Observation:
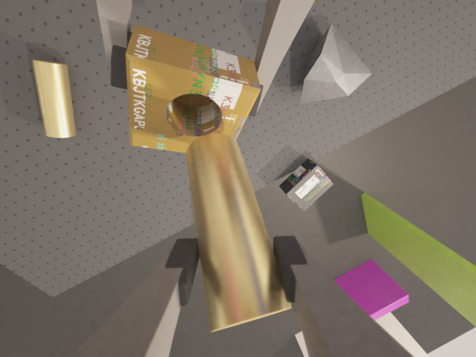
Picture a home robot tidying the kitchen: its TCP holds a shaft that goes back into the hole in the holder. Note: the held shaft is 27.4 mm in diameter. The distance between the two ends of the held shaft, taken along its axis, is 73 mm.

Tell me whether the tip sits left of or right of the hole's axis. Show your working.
Tip at (213,153), hole at (194,117)
Gap along the axis ≈ 16.7 mm
Pushed straight in, it lands at (211,129)
Its miss has a component of 16.5 px right
Scale that way ≈ 1.9 px/mm
Offset = 16.5 / 1.9 = 8.7 mm
Final answer: Right
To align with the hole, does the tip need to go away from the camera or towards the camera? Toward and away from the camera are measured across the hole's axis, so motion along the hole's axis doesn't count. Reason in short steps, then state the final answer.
Tip at (213,153), hole at (194,117)
Gap along the axis ≈ 16.7 mm
Pushed straight in, it lands at (211,129)
Its miss has a component of 12.4 px away from the camera
Scale that way ≈ 1.4 px/mm
Offset = 12.4 / 1.4 = 8.9 mm
Final answer: Towards
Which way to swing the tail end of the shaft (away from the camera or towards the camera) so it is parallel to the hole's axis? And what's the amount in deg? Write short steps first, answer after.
If it were straight, the shaft would be seen about 51° from end-on
It's seen about 49° from end-on
Its tail end leans 51 - 49 = 2° towards the camera, so its tip points away from the camera
Final answer: 2° away
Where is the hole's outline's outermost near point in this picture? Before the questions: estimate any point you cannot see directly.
(193,93)
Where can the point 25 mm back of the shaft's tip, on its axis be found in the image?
(222,194)
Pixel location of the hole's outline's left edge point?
(166,116)
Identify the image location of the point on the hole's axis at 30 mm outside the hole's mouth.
(194,164)
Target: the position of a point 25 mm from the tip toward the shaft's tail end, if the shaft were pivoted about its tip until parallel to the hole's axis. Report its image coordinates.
(215,196)
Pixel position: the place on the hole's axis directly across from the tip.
(194,141)
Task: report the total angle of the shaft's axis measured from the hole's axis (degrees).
8
